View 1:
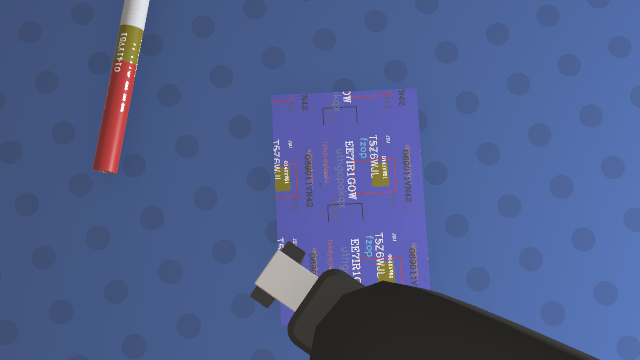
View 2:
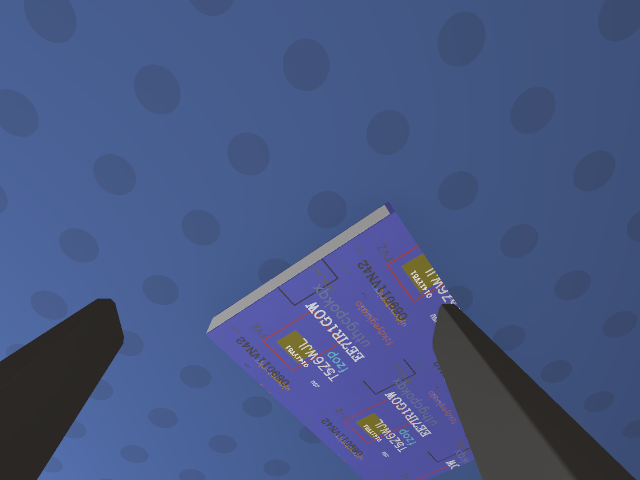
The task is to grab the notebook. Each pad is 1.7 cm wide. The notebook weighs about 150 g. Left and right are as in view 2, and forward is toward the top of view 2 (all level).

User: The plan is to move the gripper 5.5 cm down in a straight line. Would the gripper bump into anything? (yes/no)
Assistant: yes
